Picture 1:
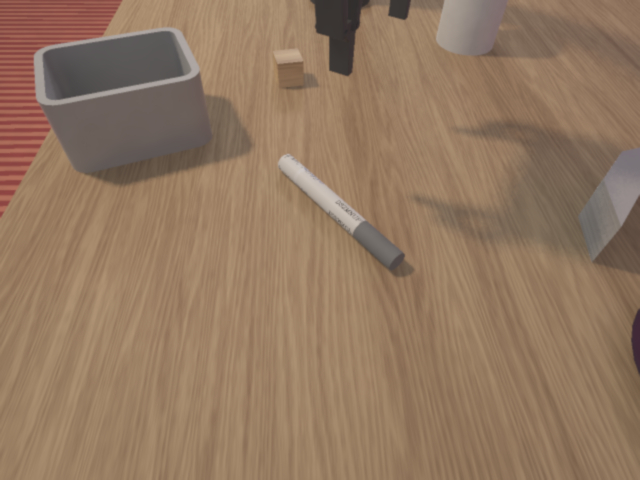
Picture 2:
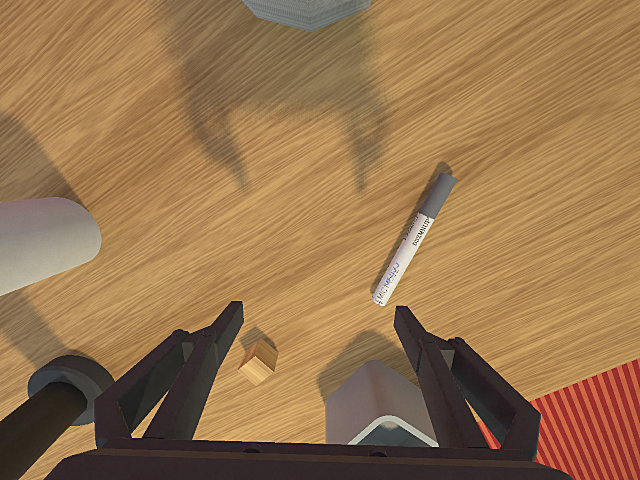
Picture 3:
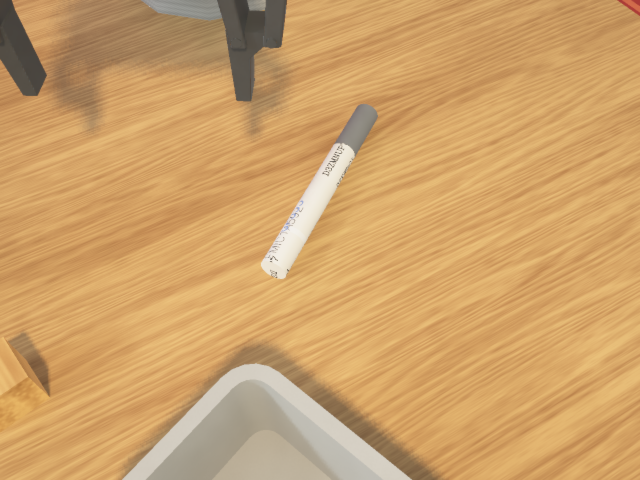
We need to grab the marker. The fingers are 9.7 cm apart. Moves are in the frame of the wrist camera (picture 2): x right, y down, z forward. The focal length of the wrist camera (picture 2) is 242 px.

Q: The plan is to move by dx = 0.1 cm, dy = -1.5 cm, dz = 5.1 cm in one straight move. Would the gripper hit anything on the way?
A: No.
